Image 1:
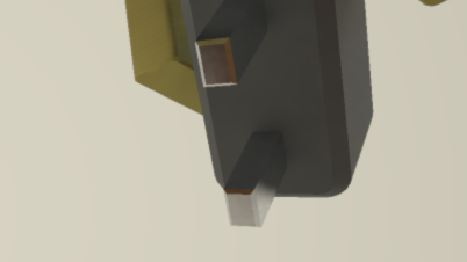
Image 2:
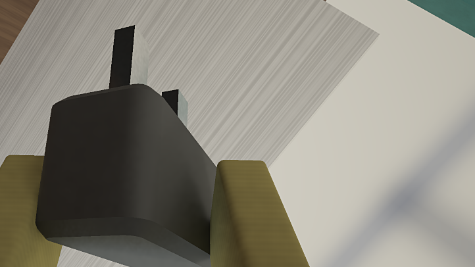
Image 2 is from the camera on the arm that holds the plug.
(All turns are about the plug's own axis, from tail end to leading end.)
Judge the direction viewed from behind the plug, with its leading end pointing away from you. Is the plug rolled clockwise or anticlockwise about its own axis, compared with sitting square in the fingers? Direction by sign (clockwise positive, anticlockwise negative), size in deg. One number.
-25
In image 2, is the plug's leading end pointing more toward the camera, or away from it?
Away
